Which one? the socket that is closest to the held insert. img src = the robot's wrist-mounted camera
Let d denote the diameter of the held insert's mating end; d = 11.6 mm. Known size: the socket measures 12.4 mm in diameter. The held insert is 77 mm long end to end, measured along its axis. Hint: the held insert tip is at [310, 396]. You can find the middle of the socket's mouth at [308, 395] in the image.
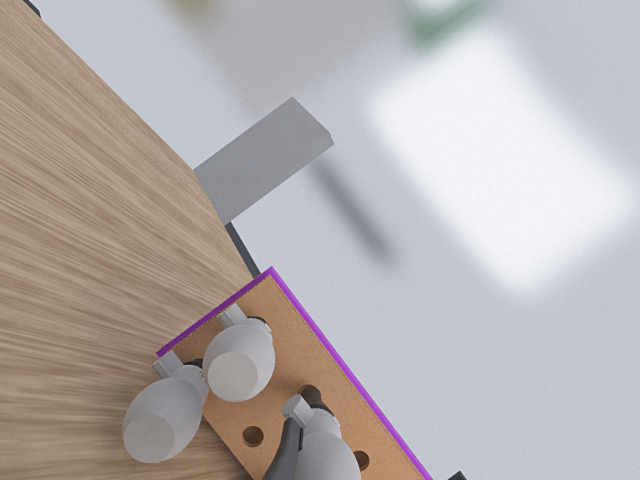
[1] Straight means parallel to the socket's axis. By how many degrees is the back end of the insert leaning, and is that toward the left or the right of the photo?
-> 3°, toward the right.

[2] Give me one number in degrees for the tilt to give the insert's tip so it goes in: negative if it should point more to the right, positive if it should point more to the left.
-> -3°

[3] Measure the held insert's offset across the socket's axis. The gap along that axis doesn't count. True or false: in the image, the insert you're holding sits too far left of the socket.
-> False

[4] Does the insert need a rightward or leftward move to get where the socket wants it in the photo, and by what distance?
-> Leftward, 1.3 mm

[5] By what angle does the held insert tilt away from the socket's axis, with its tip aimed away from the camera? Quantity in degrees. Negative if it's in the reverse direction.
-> -3

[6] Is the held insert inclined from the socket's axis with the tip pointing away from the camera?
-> No

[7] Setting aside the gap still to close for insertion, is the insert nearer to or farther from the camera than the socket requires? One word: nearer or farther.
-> nearer

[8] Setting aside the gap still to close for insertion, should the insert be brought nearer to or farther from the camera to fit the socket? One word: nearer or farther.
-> farther

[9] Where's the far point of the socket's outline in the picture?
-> [308, 405]

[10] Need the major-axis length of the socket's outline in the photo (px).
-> 22

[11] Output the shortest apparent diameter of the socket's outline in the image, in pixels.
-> 21

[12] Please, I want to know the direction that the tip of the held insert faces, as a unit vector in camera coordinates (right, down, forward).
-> [-0.10, -0.09, 0.99]

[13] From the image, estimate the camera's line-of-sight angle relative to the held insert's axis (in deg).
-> 29

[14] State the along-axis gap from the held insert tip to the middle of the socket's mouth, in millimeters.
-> 5.0

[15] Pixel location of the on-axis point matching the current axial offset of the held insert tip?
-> [308, 399]

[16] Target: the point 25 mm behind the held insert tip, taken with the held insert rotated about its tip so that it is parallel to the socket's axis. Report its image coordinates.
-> [311, 420]
